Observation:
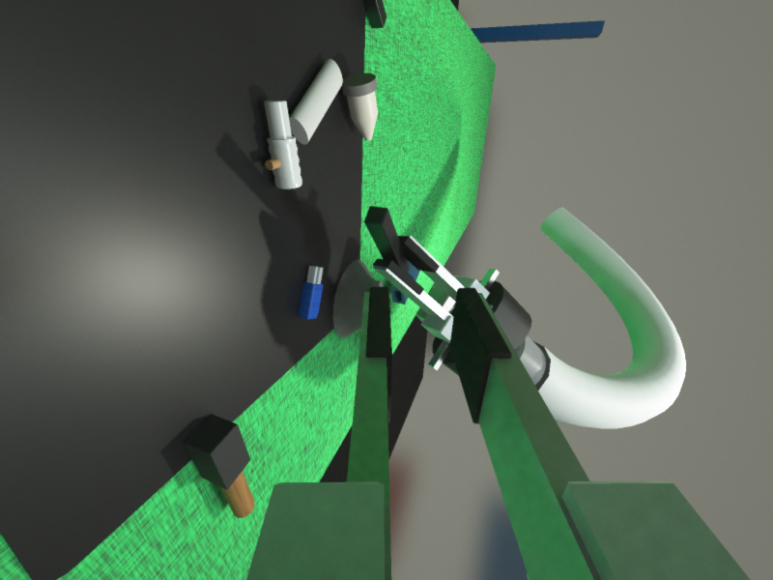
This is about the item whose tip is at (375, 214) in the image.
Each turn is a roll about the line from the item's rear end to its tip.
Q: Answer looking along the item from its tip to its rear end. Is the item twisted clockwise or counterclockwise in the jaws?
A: Counterclockwise
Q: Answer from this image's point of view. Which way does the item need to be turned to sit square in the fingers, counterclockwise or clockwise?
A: Clockwise
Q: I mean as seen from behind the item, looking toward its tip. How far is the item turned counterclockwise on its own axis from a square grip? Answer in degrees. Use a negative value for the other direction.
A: -19
